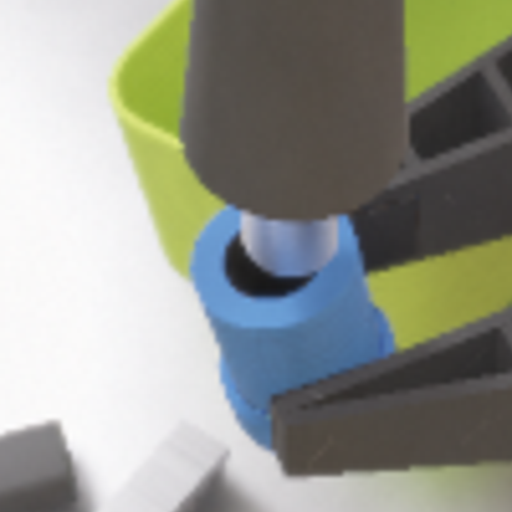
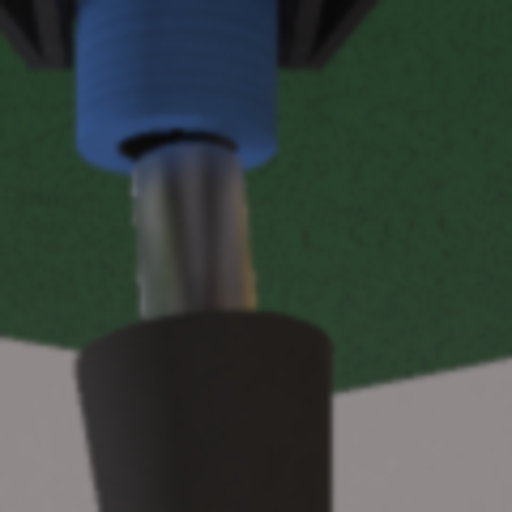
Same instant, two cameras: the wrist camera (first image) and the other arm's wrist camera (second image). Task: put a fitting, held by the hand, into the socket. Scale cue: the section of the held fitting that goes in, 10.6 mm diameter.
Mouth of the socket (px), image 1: [272, 257]
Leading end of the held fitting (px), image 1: [290, 240]
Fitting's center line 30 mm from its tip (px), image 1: [296, 59]
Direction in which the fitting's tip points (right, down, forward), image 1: [-0.02, 0.50, 0.86]
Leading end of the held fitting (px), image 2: [187, 168]
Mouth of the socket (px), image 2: [177, 148]
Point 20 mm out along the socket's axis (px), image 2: [177, 353]
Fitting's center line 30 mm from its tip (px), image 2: [212, 470]
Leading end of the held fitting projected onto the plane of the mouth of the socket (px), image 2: [187, 140]
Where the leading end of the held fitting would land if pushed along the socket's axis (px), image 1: [295, 254]
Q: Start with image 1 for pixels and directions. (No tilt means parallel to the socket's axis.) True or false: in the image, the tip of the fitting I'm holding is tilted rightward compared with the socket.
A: False
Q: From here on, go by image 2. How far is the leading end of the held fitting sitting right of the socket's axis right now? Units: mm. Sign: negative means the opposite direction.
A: 1
